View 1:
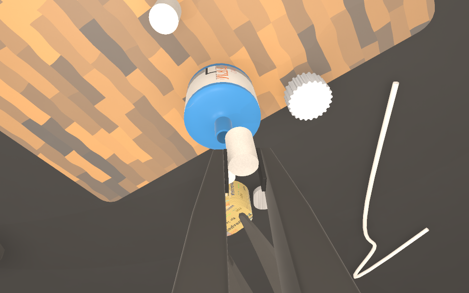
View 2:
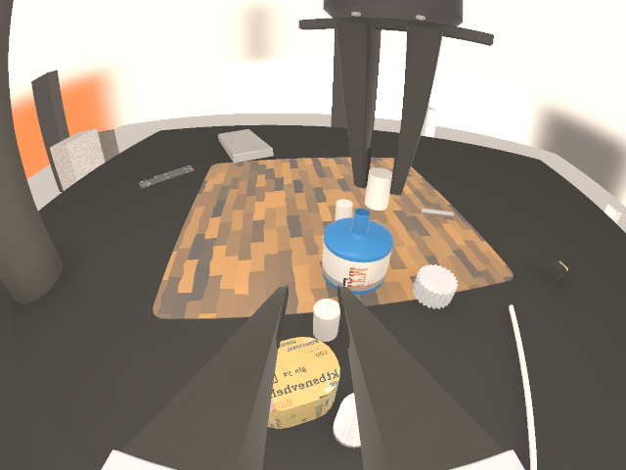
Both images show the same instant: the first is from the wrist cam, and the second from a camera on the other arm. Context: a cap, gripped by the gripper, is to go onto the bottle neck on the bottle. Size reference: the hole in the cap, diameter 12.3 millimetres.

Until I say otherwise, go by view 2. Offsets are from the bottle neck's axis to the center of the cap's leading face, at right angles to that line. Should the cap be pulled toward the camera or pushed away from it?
pulled
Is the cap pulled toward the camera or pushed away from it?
pushed
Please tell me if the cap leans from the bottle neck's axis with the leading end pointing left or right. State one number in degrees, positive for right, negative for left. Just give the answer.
-1
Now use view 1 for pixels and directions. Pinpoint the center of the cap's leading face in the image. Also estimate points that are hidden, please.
(238, 137)
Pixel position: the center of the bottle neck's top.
(224, 137)
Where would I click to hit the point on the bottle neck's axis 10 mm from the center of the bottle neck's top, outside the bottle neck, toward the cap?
(225, 147)
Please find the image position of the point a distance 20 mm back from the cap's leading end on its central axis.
(242, 160)
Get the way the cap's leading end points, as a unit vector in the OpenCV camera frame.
[-0.11, -0.64, 0.76]
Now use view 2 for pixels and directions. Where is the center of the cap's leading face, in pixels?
(376, 204)
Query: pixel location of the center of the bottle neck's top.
(362, 212)
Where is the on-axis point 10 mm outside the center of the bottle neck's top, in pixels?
(363, 199)
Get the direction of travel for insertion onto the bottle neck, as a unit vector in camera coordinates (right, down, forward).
[-0.02, 0.81, 0.58]
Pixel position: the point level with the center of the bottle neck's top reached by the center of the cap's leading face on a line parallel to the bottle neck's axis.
(374, 212)
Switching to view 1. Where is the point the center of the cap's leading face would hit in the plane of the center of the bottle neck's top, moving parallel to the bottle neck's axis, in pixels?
(237, 131)
